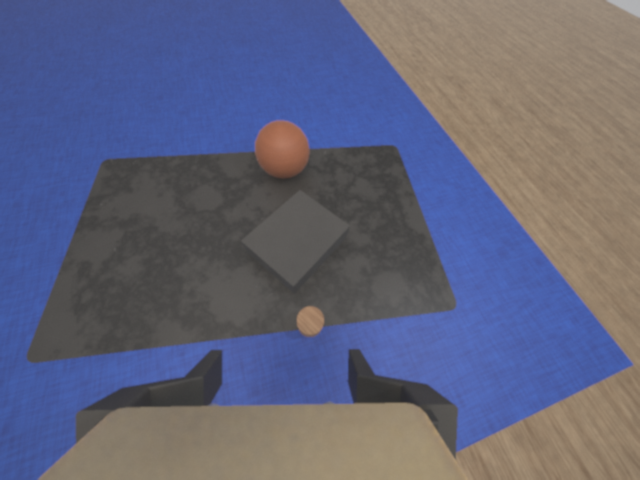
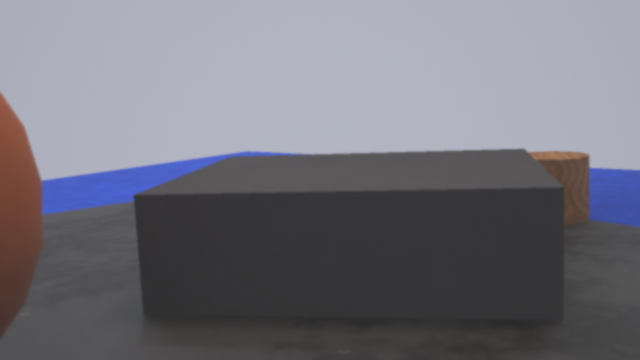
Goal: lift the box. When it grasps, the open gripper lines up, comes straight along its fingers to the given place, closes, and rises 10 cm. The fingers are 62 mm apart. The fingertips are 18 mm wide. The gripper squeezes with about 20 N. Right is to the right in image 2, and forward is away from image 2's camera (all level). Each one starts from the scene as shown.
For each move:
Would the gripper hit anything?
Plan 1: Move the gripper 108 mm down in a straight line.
No
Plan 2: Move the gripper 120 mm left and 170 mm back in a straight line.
No
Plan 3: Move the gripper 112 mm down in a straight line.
No
